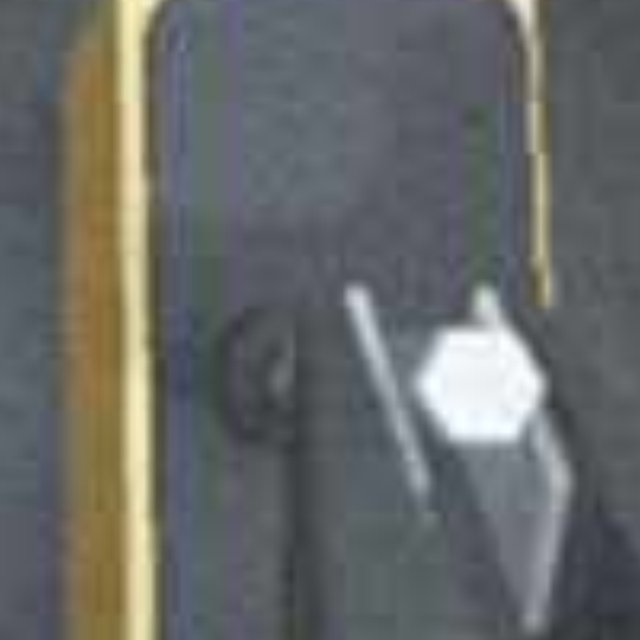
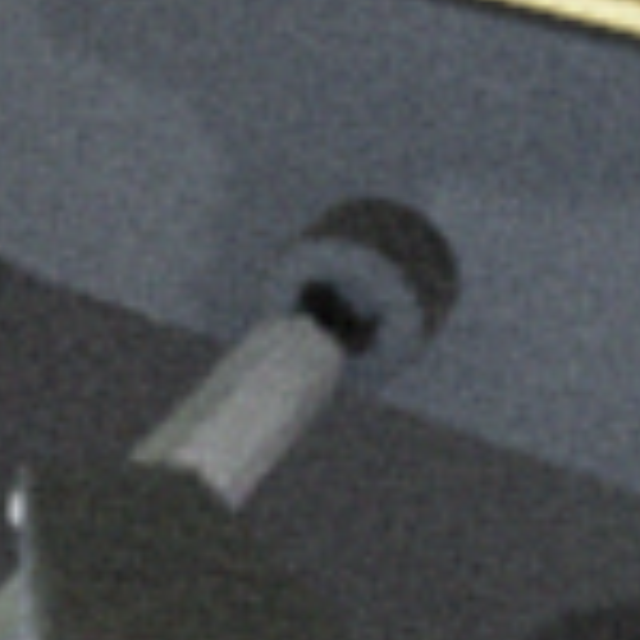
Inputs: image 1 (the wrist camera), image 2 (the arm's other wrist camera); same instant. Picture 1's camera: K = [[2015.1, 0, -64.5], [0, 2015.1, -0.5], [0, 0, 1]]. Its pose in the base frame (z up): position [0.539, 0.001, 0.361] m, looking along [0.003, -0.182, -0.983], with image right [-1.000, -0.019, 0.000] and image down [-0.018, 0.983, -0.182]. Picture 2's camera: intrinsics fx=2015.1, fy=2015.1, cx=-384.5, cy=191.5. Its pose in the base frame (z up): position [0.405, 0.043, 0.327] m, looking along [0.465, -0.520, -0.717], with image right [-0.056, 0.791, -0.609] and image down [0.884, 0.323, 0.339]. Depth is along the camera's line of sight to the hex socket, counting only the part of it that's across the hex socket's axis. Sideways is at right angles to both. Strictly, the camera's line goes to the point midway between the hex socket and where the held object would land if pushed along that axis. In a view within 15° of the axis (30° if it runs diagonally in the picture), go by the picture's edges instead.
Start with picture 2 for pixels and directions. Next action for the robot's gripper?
It's lined up and straight, so slide it straight in.
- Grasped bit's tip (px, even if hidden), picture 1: (315, 380)
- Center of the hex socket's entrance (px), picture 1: (300, 381)
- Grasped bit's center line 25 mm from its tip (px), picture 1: (369, 382)
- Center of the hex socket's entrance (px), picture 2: (336, 316)
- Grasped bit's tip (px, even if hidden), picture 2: (299, 355)
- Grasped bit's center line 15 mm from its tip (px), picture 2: (236, 424)
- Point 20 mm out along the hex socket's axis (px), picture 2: (256, 402)
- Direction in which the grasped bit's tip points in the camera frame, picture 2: [0.61, -0.34, 0.72]
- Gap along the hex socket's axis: 9.2 mm
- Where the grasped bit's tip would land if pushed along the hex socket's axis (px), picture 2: (334, 317)
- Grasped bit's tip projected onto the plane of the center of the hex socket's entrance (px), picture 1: (298, 380)
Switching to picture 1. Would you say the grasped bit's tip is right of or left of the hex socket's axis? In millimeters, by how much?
Left, 0.2 mm
